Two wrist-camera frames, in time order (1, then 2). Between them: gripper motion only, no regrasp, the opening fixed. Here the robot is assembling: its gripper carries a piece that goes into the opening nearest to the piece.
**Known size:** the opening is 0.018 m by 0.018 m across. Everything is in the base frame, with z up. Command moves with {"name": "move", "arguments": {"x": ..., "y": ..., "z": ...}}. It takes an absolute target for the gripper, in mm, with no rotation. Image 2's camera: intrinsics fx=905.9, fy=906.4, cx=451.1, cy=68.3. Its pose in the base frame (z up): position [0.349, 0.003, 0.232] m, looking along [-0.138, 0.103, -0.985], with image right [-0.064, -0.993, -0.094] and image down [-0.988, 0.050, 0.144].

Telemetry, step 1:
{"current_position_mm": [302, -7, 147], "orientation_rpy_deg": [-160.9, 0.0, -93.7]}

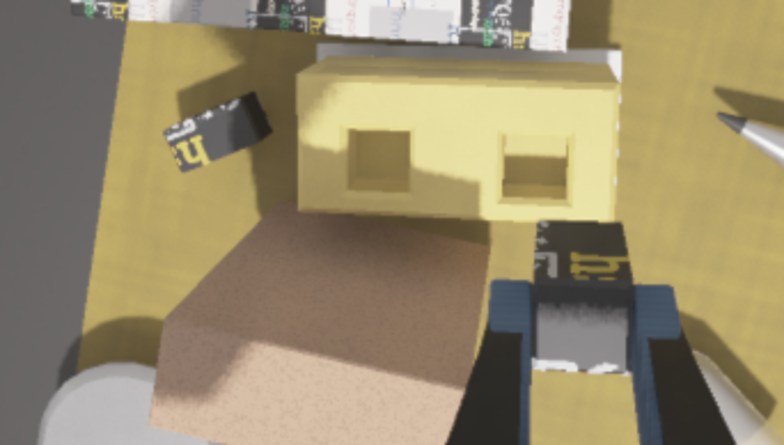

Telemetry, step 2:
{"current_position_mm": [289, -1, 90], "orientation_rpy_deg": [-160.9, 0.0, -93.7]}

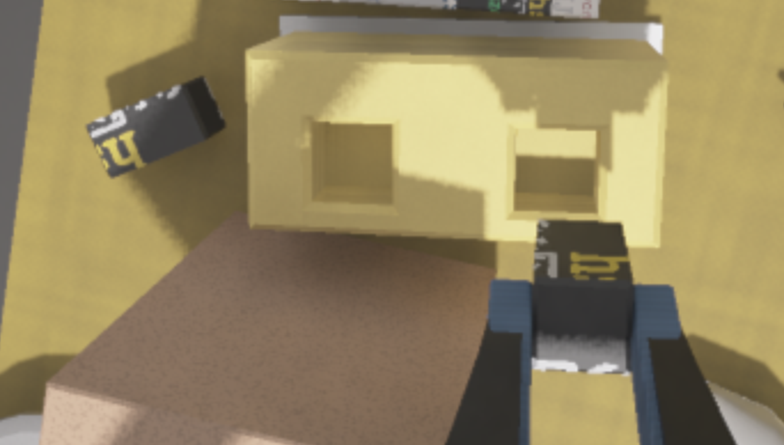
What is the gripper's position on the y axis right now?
-1 mm
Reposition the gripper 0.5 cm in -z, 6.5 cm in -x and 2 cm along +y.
{"name": "move", "arguments": {"x": 224, "y": 19, "z": 85}}
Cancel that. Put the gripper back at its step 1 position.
{"name": "move", "arguments": {"x": 302, "y": -7, "z": 147}}
